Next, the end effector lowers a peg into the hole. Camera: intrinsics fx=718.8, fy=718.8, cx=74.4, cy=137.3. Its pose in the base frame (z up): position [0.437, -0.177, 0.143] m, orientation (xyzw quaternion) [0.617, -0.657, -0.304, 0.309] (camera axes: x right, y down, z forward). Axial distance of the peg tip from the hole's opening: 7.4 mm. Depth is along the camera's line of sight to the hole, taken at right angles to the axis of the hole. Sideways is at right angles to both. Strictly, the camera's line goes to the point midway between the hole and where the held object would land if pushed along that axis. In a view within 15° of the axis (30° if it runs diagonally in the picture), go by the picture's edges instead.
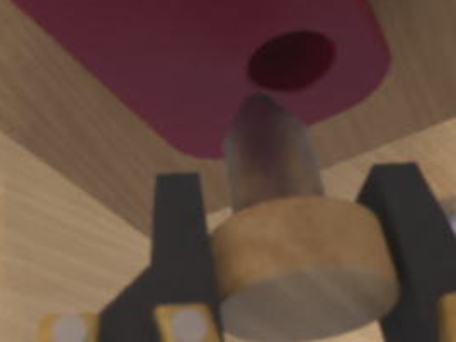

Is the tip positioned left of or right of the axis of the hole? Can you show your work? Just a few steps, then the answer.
Tip at (256, 103), hole at (291, 64)
Gap along the axis ≈ 7.4 mm
Pushed straight in, it lands at (248, 72)
Its miss has a component of 44.0 px left
Scale that way ≈ 5.78 px/mm
Offset = 44.0 / 5.78 = 7.6 mm
Answer: left
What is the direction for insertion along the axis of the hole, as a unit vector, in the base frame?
[0.00, 0.00, -1.00]
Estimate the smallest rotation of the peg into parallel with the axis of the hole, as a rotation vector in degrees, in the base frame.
[0, 1, 0]
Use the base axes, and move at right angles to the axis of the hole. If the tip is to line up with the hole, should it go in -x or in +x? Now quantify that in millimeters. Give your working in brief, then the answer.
Move right ≈ 7.6 mm, along [0.33, -0.94, 0.00]
Move away from the camera ≈ 1.1 mm, along [-0.94, -0.33, 0.00]
x: 7.6 × 0.33 + 1.1 × -0.94 = 1.5 mm
Answer: 1.5 mm +x
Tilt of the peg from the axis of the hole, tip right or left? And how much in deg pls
1° right
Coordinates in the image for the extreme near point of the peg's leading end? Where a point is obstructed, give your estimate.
(253, 93)
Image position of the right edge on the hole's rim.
(335, 51)
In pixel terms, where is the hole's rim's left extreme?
(249, 76)
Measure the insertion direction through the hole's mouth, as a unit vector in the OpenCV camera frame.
[-0.03, -0.78, 0.62]
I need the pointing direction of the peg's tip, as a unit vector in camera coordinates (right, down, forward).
[-0.02, -0.79, 0.61]
